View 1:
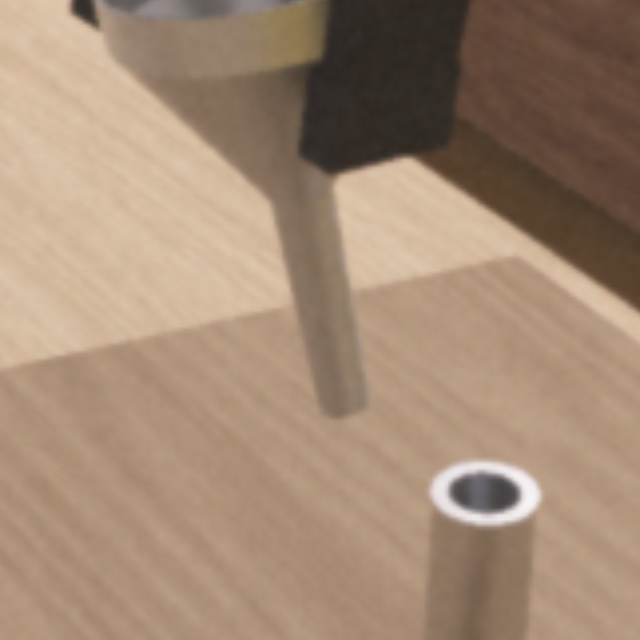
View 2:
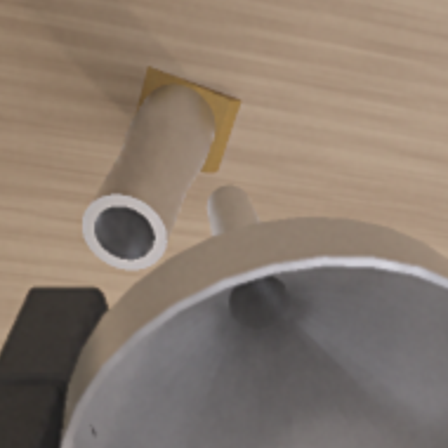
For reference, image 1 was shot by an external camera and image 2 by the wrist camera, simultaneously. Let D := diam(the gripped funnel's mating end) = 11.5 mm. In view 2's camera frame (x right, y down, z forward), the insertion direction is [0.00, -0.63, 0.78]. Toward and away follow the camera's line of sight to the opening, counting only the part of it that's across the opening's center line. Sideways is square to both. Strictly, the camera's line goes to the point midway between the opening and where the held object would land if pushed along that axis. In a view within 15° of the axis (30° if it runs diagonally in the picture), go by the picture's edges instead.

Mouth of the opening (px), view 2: (124, 233)
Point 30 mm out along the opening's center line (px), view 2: (89, 307)
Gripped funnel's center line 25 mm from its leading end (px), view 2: (245, 258)

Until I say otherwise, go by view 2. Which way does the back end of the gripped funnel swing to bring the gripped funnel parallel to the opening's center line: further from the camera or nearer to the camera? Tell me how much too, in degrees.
10° further

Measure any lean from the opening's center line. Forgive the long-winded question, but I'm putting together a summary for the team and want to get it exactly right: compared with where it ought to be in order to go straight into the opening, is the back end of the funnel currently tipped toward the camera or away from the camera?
Toward

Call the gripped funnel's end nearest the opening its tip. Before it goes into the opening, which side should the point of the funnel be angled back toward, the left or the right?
It should be angled back toward the right.

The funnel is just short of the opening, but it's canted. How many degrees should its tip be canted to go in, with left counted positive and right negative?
-10°
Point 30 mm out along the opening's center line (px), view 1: (494, 350)
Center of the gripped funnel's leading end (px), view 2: (229, 207)
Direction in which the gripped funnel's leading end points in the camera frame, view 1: [0.17, 0.86, 0.49]
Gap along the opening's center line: 9 mm

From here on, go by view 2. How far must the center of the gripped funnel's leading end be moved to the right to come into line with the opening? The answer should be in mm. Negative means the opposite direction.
-18

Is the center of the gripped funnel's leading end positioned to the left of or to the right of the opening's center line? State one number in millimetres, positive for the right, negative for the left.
18
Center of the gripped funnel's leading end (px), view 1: (344, 406)
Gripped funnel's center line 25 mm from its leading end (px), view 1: (319, 279)

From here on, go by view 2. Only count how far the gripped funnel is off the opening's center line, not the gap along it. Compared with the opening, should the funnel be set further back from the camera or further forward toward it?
Further back

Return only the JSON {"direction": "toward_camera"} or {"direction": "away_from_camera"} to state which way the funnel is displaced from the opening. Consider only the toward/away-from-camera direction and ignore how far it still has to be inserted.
{"direction": "toward_camera"}
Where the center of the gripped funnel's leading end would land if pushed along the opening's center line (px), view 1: (343, 448)
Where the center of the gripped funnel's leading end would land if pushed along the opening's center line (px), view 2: (234, 187)
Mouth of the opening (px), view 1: (485, 492)
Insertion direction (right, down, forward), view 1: [-0.04, 0.80, 0.60]

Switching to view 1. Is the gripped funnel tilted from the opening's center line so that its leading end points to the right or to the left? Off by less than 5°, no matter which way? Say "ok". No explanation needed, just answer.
Right

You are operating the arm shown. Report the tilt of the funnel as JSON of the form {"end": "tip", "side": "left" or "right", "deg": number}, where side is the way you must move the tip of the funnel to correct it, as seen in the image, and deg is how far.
{"end": "tip", "side": "left", "deg": 13}

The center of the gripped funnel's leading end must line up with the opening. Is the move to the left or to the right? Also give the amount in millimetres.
26 mm right
